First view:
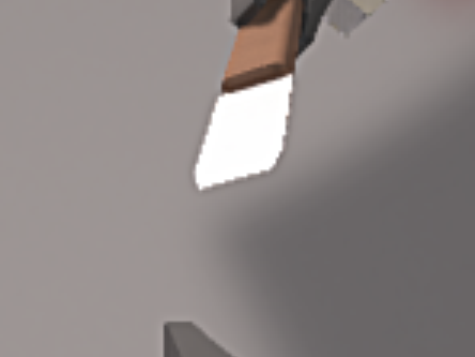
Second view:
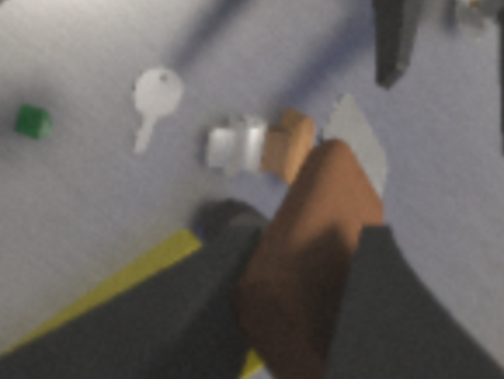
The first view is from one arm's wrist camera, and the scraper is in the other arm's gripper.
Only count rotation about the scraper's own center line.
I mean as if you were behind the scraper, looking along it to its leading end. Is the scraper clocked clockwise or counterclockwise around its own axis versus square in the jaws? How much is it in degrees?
29° counterclockwise
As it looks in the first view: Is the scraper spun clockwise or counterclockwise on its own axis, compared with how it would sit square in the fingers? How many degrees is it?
29° clockwise
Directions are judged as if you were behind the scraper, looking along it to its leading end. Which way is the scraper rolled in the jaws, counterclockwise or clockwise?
Counterclockwise
